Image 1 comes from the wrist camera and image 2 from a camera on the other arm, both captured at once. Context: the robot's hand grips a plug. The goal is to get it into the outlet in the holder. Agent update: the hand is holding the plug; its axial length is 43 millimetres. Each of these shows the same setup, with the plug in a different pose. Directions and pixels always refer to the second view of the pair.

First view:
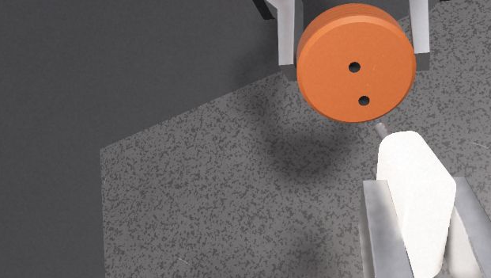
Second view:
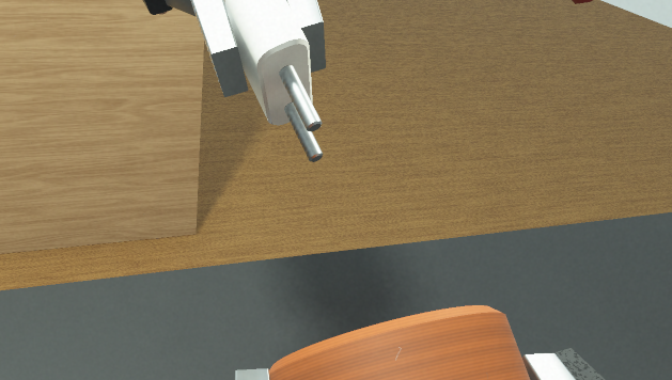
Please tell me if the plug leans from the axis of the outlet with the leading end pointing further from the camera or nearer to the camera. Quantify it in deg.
Further, 2°
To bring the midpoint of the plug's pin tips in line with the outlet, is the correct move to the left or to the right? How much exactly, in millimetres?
Left, 1 mm
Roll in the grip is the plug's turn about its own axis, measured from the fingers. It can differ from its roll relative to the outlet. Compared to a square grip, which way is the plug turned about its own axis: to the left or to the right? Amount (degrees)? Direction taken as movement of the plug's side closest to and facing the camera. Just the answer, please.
0°
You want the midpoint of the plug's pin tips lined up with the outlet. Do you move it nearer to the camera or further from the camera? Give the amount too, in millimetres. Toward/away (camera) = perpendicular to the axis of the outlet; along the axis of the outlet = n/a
Further, 2 mm
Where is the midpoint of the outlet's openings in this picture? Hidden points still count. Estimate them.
x=373, y=346

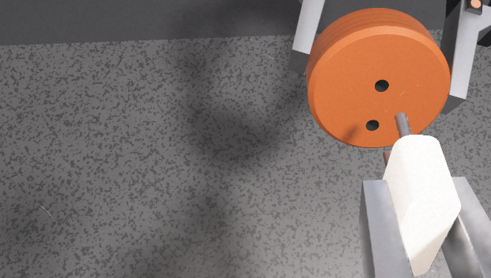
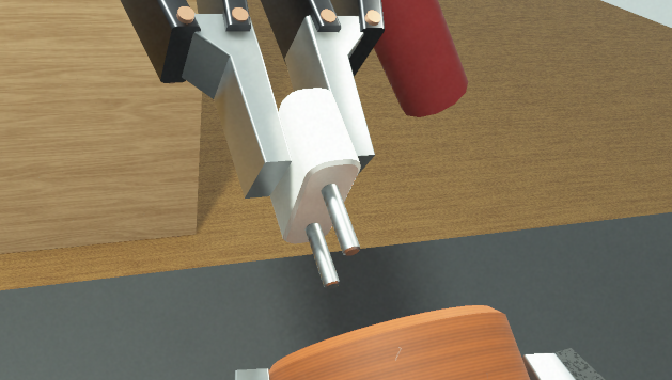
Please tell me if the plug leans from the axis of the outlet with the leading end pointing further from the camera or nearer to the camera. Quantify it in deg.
Nearer, 7°
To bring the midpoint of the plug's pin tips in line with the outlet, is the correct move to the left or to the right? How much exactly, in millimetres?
Right, 2 mm
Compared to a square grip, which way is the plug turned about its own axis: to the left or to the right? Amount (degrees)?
Left, 6°
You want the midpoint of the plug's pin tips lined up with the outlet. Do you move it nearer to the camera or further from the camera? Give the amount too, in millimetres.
Further, 2 mm
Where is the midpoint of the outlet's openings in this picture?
x=373, y=346

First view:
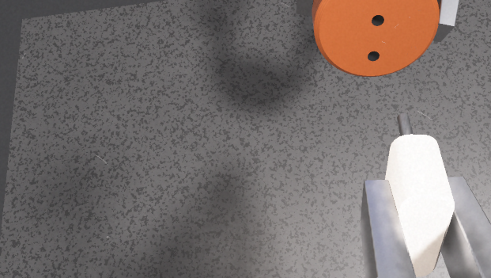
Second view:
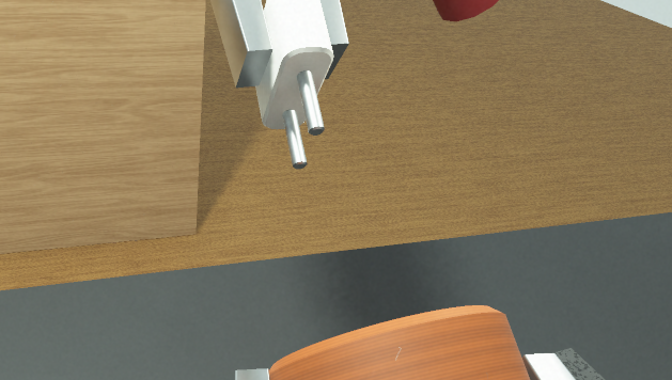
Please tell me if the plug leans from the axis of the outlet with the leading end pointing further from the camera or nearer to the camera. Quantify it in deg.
Nearer, 2°
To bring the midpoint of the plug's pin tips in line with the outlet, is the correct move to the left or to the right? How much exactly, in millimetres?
Right, 2 mm
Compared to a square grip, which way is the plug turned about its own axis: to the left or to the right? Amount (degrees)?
0°
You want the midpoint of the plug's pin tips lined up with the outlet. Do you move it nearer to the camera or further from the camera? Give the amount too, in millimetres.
Nearer, 5 mm
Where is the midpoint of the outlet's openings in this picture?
x=373, y=346

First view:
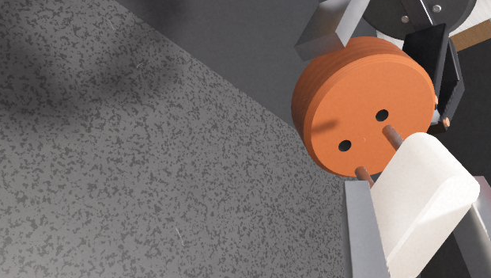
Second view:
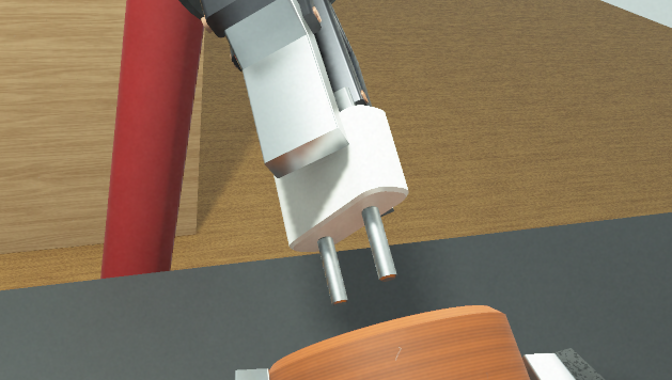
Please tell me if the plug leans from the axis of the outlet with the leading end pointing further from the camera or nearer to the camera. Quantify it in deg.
Nearer, 2°
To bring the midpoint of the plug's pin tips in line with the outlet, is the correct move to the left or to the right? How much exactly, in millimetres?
Left, 1 mm
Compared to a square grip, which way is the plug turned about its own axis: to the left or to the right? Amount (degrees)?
Left, 31°
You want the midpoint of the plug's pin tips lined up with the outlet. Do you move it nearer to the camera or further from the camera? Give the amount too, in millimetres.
Nearer, 2 mm
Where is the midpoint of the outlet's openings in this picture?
x=373, y=346

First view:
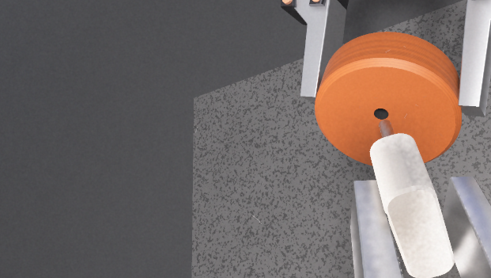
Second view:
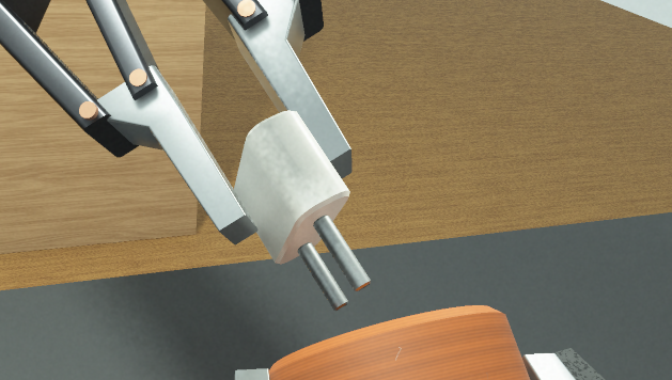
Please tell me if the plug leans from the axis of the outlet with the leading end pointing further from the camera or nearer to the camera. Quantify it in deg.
Further, 8°
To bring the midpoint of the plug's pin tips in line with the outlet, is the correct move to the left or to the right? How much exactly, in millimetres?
Right, 2 mm
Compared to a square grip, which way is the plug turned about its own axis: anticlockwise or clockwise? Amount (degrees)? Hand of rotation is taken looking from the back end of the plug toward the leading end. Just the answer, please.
Anticlockwise, 19°
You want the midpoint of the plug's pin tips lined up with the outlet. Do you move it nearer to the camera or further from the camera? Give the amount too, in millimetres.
Further, 6 mm
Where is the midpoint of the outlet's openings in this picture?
x=373, y=346
